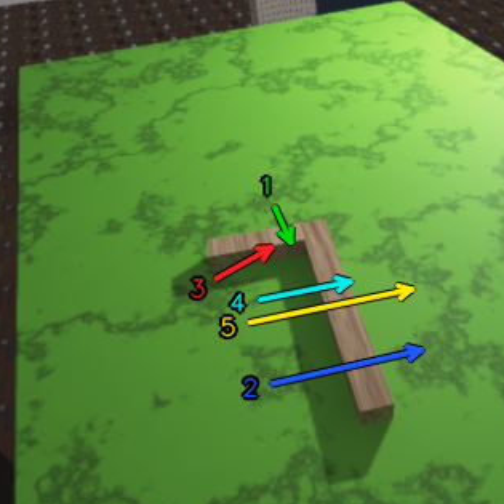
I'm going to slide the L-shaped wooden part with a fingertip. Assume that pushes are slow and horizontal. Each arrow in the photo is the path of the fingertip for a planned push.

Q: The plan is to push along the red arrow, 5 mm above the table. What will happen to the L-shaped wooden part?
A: It slides, and turns clockwise by about 15° (seen from above).
